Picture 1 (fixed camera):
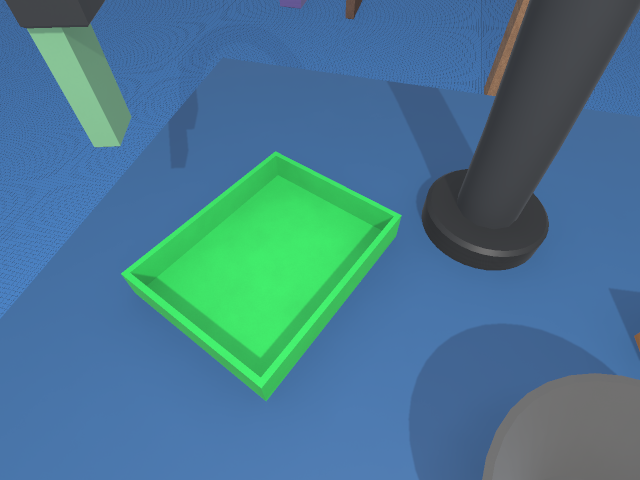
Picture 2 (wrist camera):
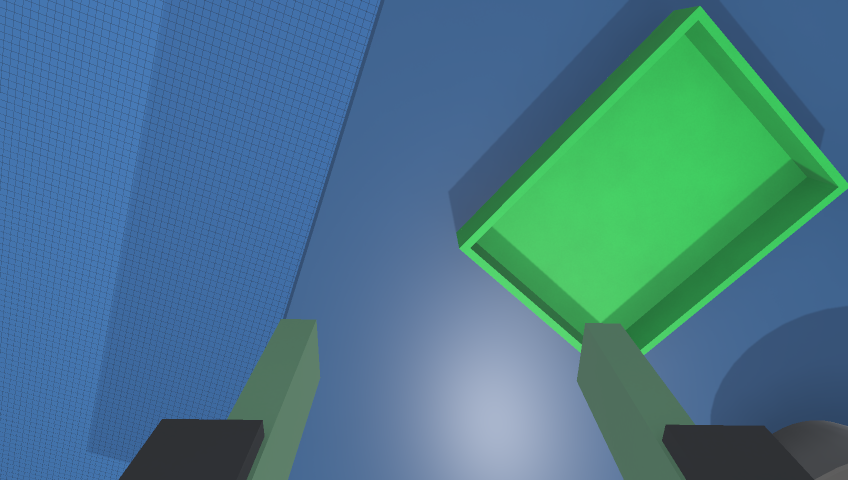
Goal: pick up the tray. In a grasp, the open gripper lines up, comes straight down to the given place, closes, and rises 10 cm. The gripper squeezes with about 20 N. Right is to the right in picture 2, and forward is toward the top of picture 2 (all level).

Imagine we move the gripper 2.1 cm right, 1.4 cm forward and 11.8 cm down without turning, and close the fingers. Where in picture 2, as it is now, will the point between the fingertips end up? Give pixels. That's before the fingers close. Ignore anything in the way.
(479, 202)

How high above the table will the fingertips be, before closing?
0.7 cm

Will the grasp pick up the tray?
Yes

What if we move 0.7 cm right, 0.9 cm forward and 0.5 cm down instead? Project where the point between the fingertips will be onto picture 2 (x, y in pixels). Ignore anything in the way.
(471, 317)

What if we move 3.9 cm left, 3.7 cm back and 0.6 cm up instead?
(331, 457)

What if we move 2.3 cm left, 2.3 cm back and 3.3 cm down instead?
(386, 353)

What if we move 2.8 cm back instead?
(448, 421)
